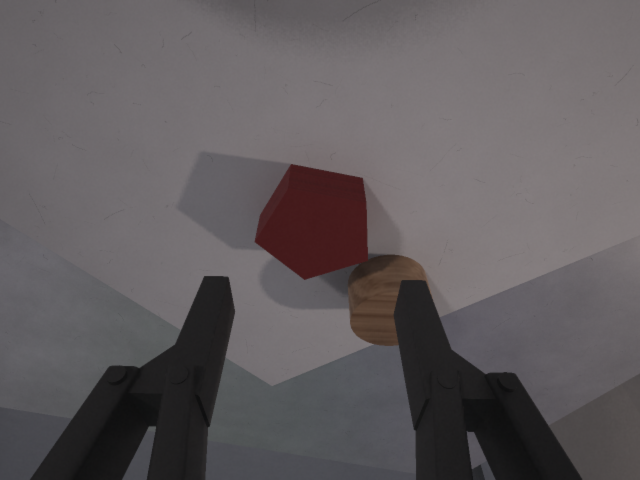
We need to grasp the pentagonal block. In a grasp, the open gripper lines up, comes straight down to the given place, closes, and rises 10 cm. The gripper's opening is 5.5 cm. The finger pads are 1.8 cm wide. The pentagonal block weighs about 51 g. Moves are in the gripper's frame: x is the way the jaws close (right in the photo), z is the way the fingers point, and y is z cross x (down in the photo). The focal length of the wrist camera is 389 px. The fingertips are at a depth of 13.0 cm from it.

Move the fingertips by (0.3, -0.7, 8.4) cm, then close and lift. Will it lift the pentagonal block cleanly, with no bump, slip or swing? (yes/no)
no

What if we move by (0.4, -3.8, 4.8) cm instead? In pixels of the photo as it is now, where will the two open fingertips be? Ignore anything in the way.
(254, 126) and (405, 130)

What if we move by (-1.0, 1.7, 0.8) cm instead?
(214, 308) and (360, 311)

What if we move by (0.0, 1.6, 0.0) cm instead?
(237, 325) and (390, 328)

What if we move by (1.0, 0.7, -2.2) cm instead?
(255, 365) and (436, 368)

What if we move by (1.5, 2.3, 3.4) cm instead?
(287, 273) and (412, 275)

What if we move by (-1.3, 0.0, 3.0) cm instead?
(212, 235) and (352, 238)
